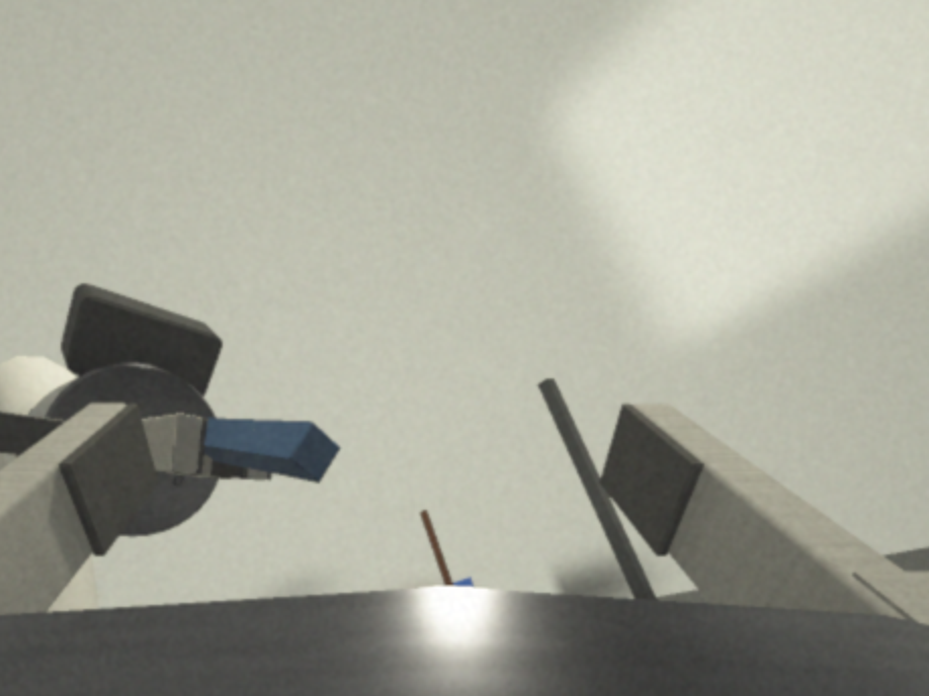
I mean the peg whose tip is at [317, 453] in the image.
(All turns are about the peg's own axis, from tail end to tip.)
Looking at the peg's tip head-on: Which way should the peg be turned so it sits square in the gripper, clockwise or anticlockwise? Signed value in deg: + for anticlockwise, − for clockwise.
+28

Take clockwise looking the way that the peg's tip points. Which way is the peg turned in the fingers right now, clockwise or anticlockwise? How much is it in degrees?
28 degrees anticlockwise

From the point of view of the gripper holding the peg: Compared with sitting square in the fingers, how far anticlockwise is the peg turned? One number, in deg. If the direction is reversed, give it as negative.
+28

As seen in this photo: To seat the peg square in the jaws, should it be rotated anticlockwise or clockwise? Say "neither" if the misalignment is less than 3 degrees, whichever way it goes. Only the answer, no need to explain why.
Anticlockwise
